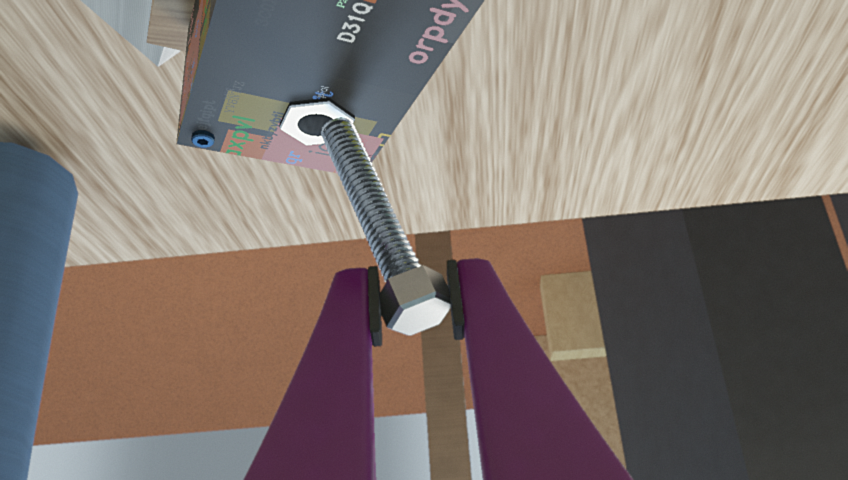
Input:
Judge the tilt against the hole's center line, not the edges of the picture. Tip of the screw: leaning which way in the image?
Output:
Left
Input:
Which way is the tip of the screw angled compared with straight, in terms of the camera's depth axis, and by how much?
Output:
Away from the camera, 10°
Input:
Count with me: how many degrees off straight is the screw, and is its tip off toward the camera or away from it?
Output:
10 degrees, away from the camera.
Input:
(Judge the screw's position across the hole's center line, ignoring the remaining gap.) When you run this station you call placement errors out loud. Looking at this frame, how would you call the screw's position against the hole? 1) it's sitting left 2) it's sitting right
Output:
2
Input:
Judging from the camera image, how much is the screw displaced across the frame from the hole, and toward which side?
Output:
4.5 mm toward the right
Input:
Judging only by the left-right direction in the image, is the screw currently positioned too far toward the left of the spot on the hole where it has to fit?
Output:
No
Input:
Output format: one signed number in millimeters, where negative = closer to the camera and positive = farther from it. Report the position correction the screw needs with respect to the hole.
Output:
2.5
